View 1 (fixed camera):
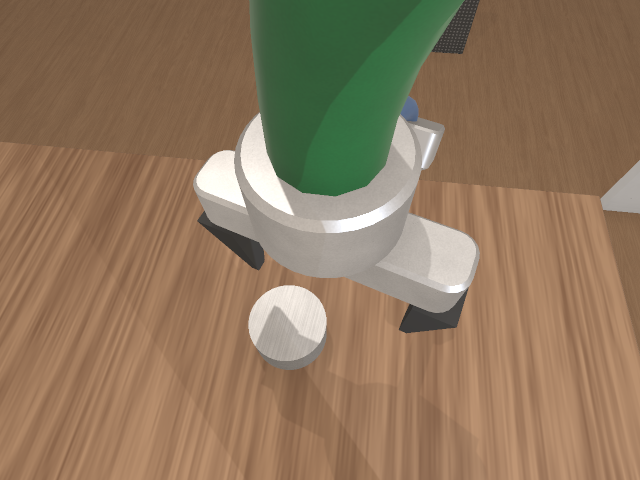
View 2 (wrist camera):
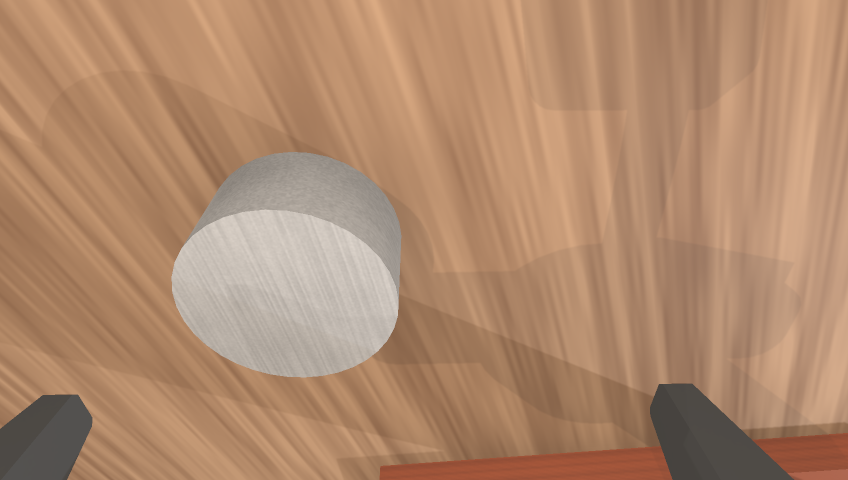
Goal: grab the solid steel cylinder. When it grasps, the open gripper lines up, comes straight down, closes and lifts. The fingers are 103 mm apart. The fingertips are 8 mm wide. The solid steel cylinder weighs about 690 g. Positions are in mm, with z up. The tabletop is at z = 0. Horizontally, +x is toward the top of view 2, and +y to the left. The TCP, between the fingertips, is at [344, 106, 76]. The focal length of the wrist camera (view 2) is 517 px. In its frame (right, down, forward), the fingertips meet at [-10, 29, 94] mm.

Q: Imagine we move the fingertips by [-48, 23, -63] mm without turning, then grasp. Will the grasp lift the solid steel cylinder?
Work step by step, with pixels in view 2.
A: Open fingertips: [167, 338] and [476, 332]
Their height above the table: 14 mm
Way in: clear.
The fingers overlap it by 17 mm from their tips.
They meet a corner or a slope.
That's too steep for friction to hold.
Answer: No.

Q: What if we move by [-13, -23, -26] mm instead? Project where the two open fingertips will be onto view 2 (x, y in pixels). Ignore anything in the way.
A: [260, 346] and [694, 338]
